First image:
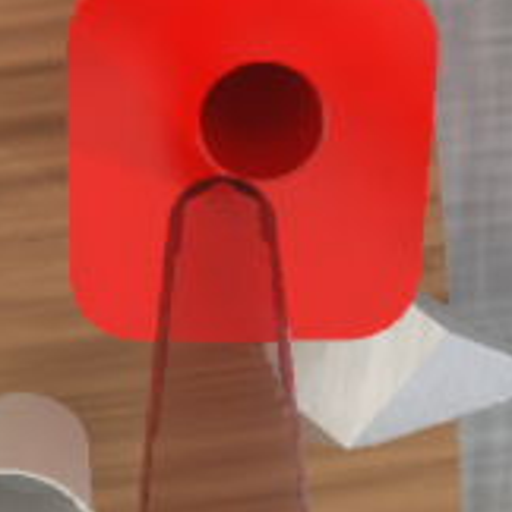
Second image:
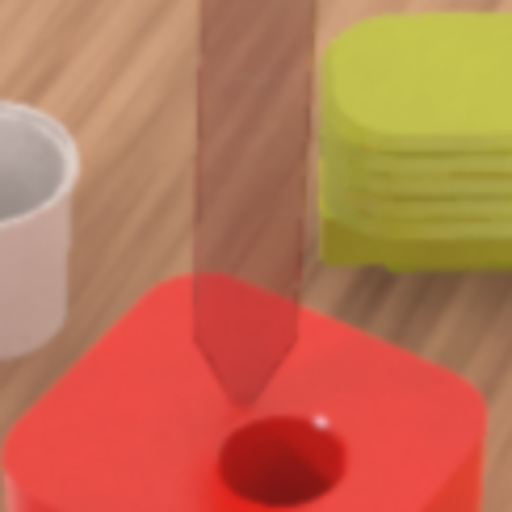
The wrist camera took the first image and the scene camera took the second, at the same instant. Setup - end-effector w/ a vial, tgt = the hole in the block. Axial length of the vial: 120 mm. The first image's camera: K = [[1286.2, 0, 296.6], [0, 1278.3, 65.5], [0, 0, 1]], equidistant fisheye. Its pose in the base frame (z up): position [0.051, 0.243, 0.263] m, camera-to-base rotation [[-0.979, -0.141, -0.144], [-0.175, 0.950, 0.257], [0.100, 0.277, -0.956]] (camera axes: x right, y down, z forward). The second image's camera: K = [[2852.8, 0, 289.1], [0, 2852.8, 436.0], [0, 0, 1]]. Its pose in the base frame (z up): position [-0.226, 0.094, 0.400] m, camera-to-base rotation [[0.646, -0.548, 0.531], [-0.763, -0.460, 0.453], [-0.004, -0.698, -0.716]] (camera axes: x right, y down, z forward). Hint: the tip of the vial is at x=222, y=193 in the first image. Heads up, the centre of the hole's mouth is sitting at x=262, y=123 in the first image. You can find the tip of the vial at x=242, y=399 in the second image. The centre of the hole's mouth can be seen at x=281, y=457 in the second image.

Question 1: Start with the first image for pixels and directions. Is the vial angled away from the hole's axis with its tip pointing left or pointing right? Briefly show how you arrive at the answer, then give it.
Tip at x=222, y=193
50 mm back along its center line: x=222, y=320
If it were straight, that would be at x=239, y=328
The difference has a component of 15.2 px left
At about 7.37 px/mm, that's 15.2 / 7.37 = 2.1 mm
Its tail end leans asin(2.1 / 50) = 2° that way, so its tip points right
So: Right

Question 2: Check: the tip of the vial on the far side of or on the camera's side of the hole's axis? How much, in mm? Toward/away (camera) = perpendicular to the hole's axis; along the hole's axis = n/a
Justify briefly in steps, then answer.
The first image: tip at x=222, y=193, hole at x=262, y=123
The second image: tip at x=242, y=399, hole at x=281, y=457
Let g be the gap along the axis, d the offset away from the first image's camera, and s the offset to the right in the first image
s ≈ -8.8 mm
In the first image it looks 10.1 mm out along the axis: 0.33 g + 0.94 d + 0.06 s = 10.1
In the second image it looks 9.9 mm out along the axis: 0.69 g + 0.27 d - 0.67 s = 9.9
Solving: g = 1.6 mm, d = 10.7 mm
So: 10.7 mm to the far side

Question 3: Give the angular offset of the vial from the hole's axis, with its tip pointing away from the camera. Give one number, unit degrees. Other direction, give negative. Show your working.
Tip at x=222, y=193
50 mm back along its center line: x=222, y=320
If it were straight, that would be at x=239, y=328
The difference has a component of 10.5 px towards the camera
At about 6.46 px/mm, that's 10.5 / 6.46 = 1.6 mm
Its tail end leans asin(1.6 / 50) = 2° that way, so its tip points away from the camera
So: 2
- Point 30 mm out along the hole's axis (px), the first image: x=277, y=188
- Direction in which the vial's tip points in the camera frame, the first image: [-0.06, -0.25, 0.97]
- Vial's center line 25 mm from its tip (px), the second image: x=246, y=288
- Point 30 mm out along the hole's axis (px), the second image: x=280, y=327
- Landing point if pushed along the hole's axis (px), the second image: x=242, y=406
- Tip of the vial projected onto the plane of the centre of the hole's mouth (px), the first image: x=221, y=189
